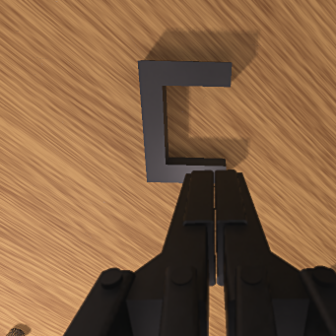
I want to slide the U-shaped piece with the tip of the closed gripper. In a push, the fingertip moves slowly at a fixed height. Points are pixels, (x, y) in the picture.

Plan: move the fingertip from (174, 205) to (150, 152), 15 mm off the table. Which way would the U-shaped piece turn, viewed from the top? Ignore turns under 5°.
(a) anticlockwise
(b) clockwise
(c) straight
b
